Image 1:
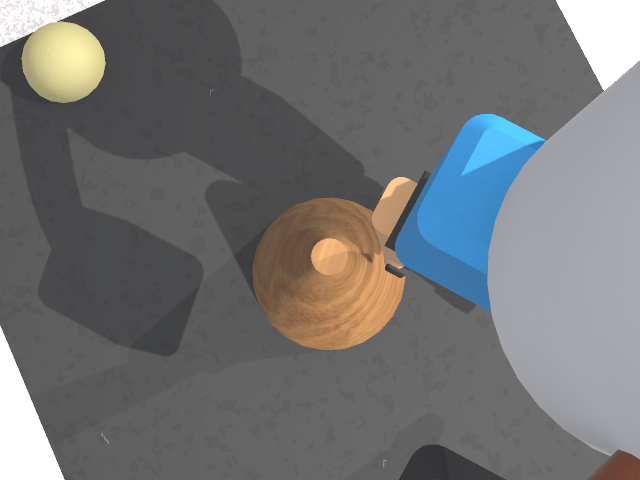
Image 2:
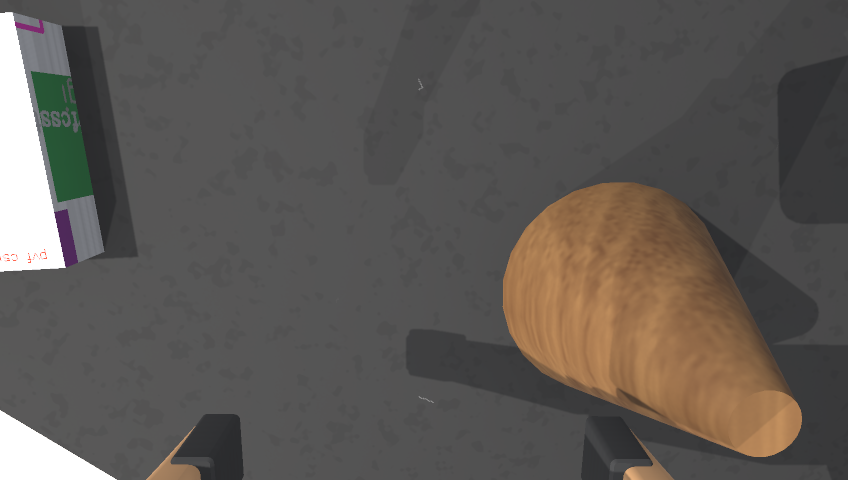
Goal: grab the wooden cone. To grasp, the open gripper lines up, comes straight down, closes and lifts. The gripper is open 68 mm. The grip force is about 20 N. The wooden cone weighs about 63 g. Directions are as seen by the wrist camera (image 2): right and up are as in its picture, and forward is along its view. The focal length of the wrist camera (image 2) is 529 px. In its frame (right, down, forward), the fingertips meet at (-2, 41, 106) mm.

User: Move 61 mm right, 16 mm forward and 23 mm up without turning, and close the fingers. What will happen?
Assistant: It's held firmly, and lifts cleanly.
